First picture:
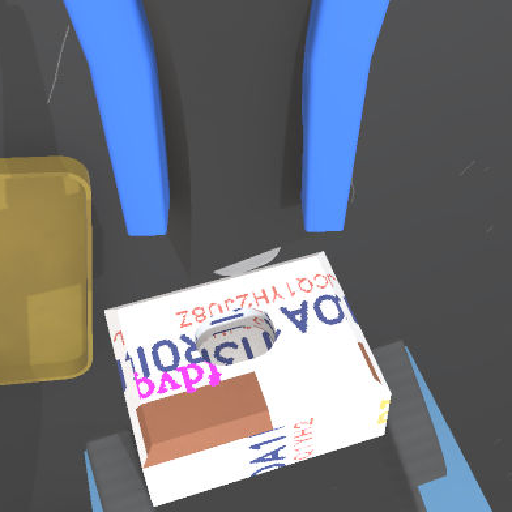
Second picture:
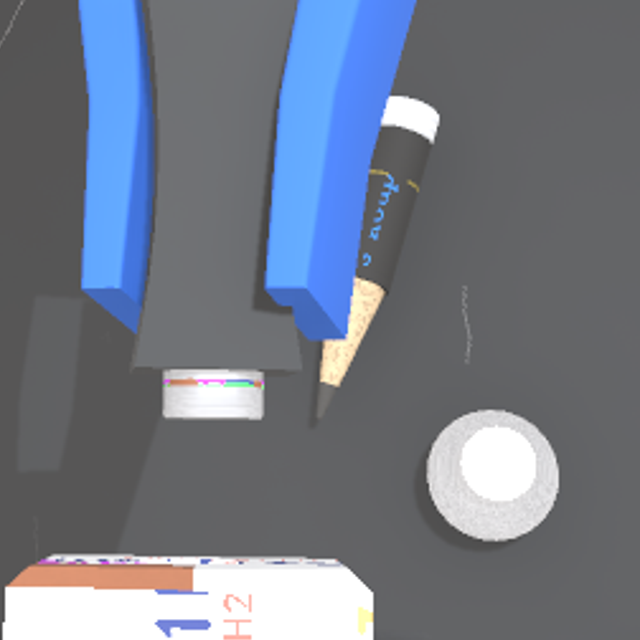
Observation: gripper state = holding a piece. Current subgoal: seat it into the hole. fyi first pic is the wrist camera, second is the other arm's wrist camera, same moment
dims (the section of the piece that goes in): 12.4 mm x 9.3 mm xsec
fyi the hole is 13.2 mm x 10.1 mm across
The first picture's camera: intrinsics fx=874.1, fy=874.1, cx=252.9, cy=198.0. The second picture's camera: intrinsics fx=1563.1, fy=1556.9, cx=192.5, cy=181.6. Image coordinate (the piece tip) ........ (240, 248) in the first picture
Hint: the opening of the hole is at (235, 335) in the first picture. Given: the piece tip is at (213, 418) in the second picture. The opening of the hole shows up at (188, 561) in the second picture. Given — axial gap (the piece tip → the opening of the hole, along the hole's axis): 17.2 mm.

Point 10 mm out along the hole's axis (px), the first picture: (232, 299)
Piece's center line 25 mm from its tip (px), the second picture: (215, 220)
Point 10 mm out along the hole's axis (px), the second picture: (189, 477)
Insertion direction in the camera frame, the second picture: [-0.01, 0.98, -0.19]
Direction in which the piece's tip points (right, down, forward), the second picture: [-0.01, 0.98, -0.19]
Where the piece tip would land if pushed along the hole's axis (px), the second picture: (211, 560)
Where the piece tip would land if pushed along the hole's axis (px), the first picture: (244, 313)
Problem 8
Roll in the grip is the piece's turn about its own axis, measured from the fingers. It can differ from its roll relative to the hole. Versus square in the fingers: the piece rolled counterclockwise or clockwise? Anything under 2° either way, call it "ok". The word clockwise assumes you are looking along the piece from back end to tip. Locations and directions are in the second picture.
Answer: Counterclockwise
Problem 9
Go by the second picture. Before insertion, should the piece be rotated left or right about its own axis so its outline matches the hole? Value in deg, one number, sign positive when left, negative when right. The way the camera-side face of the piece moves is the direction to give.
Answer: 6.6
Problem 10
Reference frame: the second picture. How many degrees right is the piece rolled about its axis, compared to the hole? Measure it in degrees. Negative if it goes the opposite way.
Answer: 6.6
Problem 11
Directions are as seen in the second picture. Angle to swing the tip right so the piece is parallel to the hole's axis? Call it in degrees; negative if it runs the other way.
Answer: 0.0
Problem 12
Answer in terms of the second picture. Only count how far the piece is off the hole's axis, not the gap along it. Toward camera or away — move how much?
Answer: 3.7 mm toward the camera.
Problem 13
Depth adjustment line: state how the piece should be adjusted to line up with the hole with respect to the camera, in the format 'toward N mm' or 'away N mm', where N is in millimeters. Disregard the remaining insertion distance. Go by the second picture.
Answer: toward 3.7 mm
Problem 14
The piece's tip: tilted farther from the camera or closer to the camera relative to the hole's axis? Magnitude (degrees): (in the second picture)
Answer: 0.0°
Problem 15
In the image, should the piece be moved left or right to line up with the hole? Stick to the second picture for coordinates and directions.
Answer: Left
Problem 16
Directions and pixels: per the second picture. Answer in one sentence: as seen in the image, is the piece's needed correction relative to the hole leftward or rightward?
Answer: Its needed correction is leftward.
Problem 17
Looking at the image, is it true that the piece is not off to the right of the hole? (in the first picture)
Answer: No
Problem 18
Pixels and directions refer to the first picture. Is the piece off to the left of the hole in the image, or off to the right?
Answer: It's off to the right.
